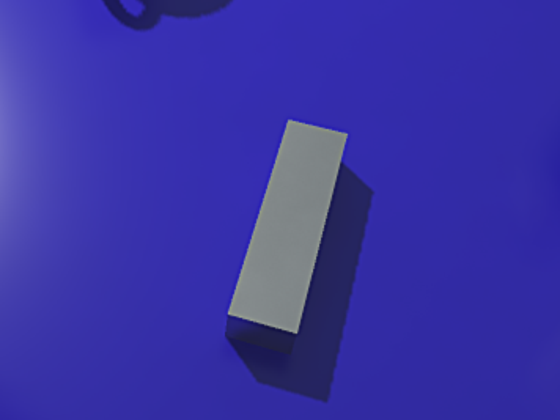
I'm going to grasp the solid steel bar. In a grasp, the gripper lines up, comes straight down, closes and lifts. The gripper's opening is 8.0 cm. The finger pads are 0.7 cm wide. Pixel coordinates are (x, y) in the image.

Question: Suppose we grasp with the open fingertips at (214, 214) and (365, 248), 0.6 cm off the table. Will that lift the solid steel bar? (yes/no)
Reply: yes
